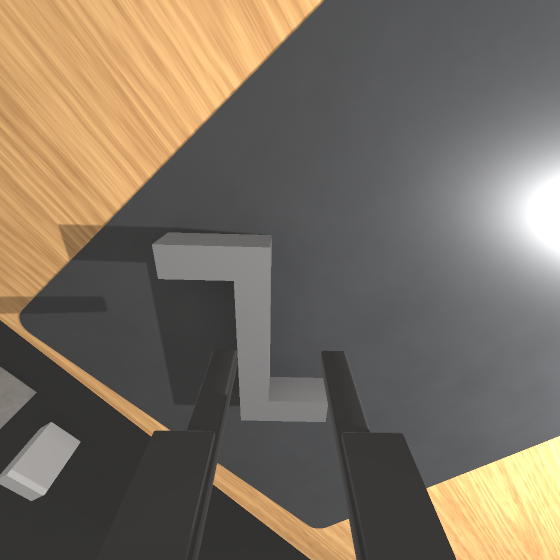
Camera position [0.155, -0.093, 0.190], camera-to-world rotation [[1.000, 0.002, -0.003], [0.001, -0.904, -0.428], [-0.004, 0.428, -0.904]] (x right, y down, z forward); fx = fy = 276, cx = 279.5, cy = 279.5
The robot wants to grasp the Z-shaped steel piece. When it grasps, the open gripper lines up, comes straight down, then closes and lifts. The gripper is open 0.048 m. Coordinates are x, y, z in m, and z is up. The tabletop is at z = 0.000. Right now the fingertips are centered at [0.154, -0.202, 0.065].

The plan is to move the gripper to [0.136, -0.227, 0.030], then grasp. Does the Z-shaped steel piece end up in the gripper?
No
